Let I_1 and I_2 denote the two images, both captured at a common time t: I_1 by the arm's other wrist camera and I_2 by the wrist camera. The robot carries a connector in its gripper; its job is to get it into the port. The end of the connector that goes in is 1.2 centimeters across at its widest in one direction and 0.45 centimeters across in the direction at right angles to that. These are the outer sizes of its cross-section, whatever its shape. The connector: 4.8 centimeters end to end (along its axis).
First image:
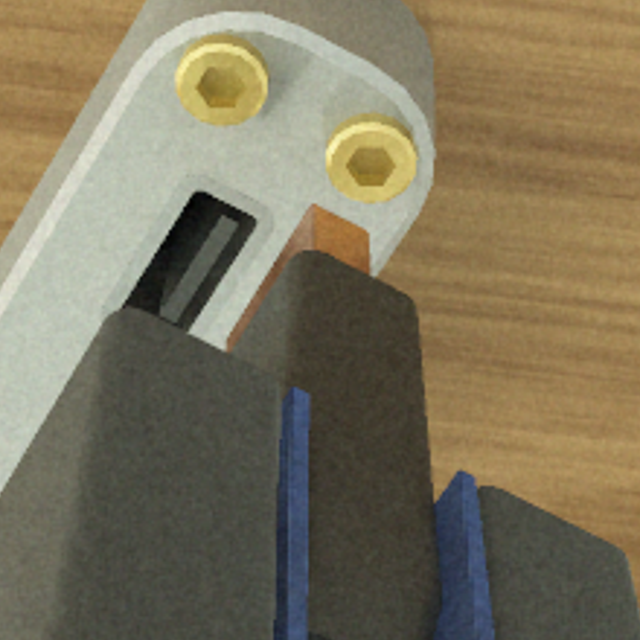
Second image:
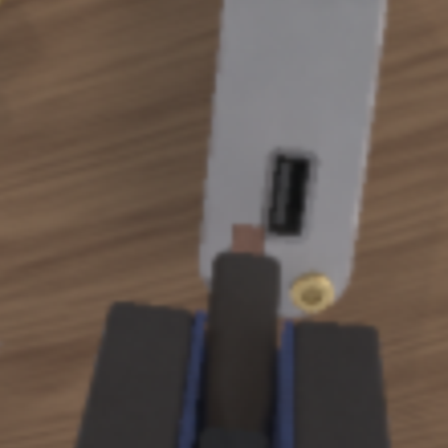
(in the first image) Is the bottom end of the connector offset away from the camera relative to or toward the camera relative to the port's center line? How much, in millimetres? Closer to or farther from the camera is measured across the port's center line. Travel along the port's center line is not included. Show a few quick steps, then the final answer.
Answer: The first image: tip at (296, 286), port at (186, 270)
The second image: tip at (245, 260), port at (288, 196)
Let g be the gap along the axis, d the offset away from the first image's camera, and s the offset to the right in the first image
s ≈ 7.7 mm
In the first image it looks -0.3 mm out along the axis: 0.53 g + 0.85 d - 0.04 s = -0.3
In the second image it looks 9.0 mm out along the axis: 0.39 g - 0.89 d + 0.23 s = 9.0
Solving: g = 7.7 mm, d = -4.8 mm
Final answer: 4.8 mm toward

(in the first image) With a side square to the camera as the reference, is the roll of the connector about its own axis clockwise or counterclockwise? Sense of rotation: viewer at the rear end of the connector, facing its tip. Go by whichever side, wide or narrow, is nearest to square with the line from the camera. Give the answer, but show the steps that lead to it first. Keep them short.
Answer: Across its tip, its midline runs from (267, 271) to (326, 301)
Square to the camera, that would run from (263, 285) to (330, 287)
So it's rolled about 28° clockwise
Final answer: clockwise

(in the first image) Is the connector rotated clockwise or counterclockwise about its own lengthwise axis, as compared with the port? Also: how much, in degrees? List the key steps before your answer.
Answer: Across its tip, its midline runs from (267, 271) to (326, 301)
Matched to the port, that would run from (267, 271) to (326, 301)
So it's rolled about 0°
Final answer: 0 degrees

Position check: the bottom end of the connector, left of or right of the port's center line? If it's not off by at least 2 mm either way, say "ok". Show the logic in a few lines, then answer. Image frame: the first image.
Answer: Tip at (296, 286), port at (186, 270)
Gap along the axis ≈ 7.7 mm
Pushed straight in, it lands at (302, 228)
Its miss has a component of 109.2 px right
Scale that way ≈ 14.2 px/mm
Offset = 109.2 / 14.2 = 7.7 mm
Final answer: right

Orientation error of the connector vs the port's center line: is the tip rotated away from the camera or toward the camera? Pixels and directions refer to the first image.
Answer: away

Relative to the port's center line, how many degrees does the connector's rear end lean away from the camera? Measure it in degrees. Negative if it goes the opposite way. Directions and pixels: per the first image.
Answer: -4
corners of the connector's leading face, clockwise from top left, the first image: (311, 200), (371, 230), (282, 369), (224, 340)
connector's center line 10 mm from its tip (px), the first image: (295, 360)
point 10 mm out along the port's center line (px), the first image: (171, 348)
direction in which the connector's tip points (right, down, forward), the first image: [0.00, -0.34, 0.94]
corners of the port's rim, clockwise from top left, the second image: (275, 154), (311, 158), (301, 237), (266, 234)
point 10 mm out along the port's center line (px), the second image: (289, 224)
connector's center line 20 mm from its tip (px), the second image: (239, 339)
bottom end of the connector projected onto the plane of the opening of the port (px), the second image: (246, 237)
